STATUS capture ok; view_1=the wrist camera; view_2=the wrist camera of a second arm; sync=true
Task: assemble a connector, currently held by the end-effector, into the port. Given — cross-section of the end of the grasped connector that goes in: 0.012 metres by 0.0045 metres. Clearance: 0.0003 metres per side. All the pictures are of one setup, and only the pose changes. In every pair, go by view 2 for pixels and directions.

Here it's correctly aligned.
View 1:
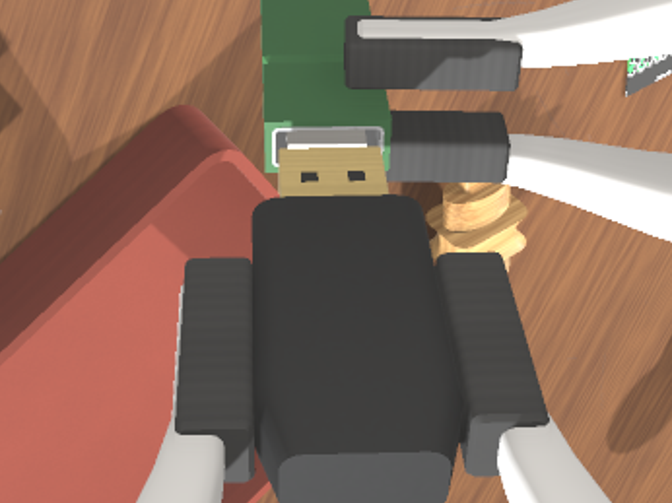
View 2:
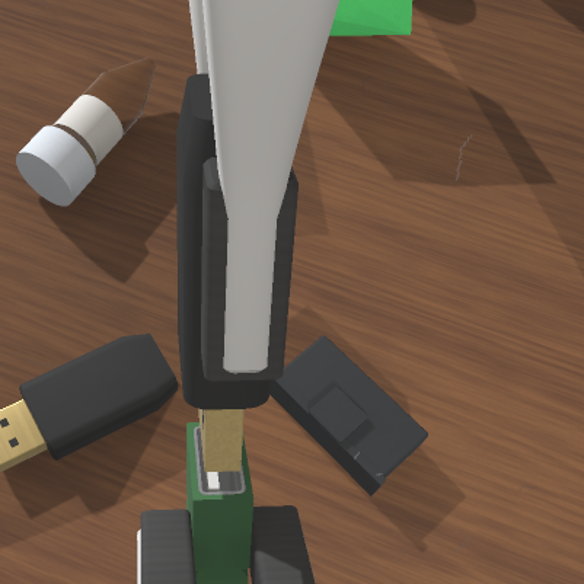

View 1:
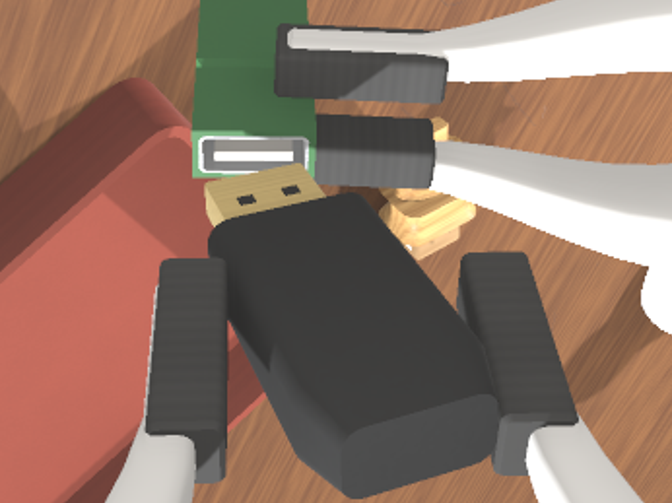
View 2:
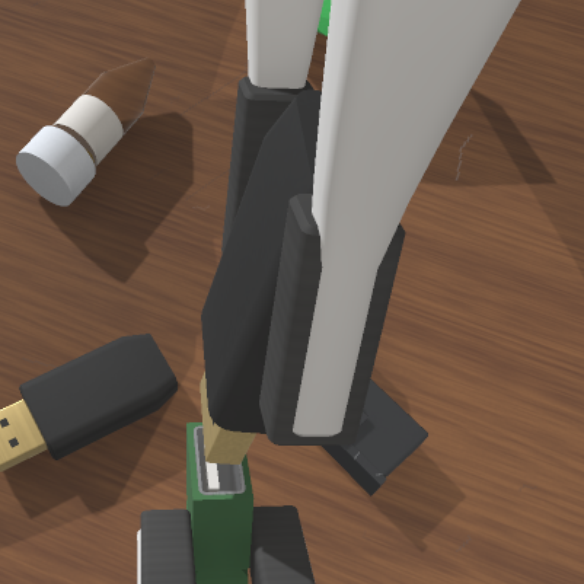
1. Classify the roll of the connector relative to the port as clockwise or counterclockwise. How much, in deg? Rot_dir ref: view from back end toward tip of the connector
Counterclockwise, 2 degrees

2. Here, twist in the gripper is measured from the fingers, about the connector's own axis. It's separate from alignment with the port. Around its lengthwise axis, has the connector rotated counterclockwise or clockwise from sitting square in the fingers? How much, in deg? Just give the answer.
Counterclockwise, 2 degrees

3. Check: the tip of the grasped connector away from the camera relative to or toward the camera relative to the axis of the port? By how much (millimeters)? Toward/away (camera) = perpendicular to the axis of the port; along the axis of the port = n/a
0 mm

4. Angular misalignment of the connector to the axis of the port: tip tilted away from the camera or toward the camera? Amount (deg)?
Away, 17 degrees
